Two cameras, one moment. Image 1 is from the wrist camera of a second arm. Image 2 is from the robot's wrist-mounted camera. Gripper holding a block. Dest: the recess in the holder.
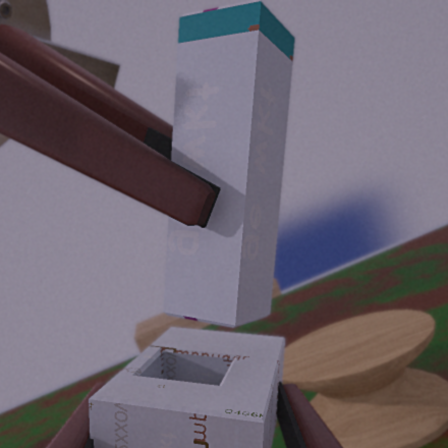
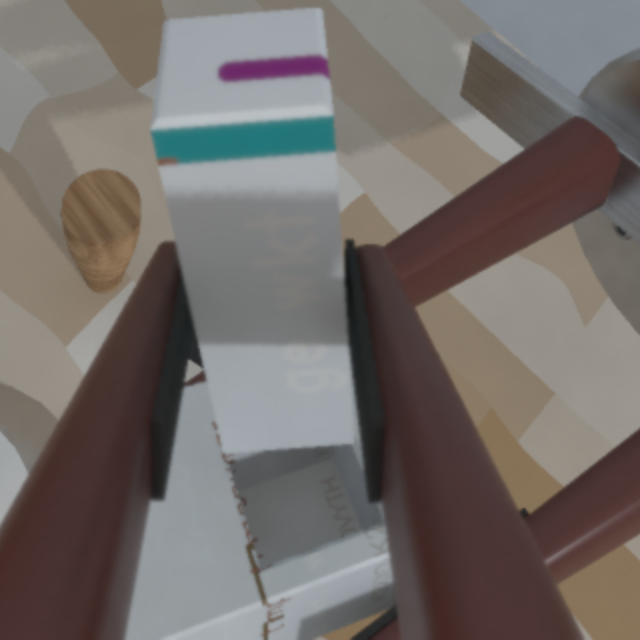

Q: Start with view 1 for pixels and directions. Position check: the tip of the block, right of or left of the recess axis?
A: Right
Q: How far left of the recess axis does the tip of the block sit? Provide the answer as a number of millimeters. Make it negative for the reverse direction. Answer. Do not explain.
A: -6
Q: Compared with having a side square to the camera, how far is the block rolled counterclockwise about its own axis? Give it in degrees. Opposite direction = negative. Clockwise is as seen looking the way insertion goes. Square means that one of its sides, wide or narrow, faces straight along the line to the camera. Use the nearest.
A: -28
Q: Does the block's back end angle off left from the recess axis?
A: No
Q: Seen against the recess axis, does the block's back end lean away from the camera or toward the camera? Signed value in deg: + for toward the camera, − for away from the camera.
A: -4
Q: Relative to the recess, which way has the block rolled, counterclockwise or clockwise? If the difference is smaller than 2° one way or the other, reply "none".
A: Clockwise
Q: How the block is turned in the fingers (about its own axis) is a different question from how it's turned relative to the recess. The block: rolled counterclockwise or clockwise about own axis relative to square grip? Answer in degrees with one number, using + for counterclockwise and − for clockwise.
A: 2
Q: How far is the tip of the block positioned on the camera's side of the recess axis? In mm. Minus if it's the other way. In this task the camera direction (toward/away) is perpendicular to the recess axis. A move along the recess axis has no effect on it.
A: 2
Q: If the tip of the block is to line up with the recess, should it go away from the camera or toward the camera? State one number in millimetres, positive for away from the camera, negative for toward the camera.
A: 2
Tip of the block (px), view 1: (217, 316)
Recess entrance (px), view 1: (188, 364)
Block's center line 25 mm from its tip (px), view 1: (226, 195)
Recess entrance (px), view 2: (301, 480)
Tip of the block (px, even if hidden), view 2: (287, 391)
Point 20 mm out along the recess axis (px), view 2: (303, 397)
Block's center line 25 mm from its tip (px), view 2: (270, 272)
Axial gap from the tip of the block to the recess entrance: 12 mm
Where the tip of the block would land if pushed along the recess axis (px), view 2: (286, 438)
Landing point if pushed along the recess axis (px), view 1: (216, 367)
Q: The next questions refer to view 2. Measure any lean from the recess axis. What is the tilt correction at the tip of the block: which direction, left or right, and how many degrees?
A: Left, 5°
